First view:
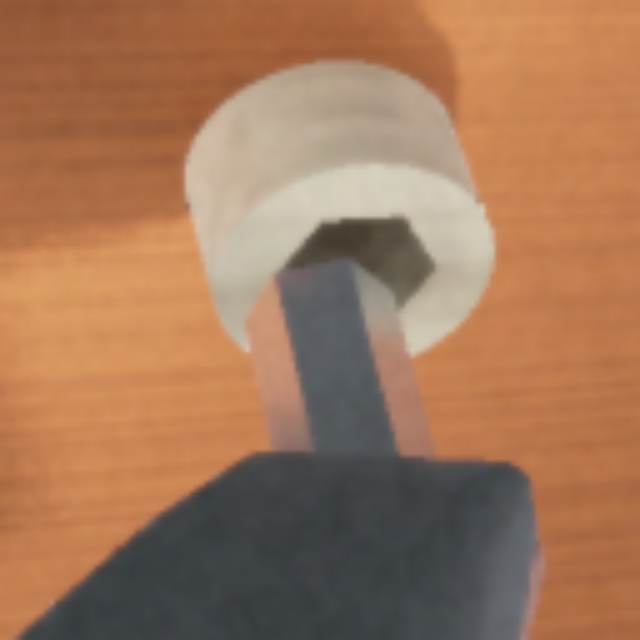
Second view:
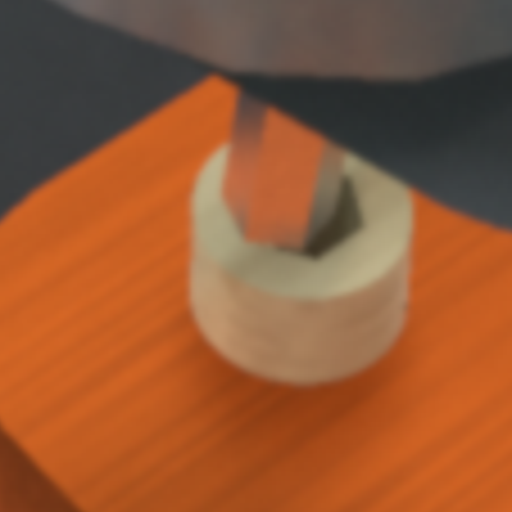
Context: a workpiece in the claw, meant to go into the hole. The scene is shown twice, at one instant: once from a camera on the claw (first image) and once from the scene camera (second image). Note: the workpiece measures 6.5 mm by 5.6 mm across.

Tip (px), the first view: [317, 300]
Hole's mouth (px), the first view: [356, 272]
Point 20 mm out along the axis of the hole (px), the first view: [456, 587]
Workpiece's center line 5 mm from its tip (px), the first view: [337, 383]
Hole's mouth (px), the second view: [302, 208]
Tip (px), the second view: [276, 207]
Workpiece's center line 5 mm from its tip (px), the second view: [286, 157]
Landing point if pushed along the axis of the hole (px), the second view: [275, 226]
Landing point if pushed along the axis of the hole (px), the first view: [310, 275]

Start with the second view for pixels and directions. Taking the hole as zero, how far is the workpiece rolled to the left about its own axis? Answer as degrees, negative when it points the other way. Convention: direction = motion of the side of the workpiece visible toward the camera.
-13.2

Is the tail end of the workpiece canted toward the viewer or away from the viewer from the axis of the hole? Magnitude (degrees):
4.9° toward

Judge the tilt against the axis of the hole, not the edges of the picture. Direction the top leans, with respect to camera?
Toward the camera.

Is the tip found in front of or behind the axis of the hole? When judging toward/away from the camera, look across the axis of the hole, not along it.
In front

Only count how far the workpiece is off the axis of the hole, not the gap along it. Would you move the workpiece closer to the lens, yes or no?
No
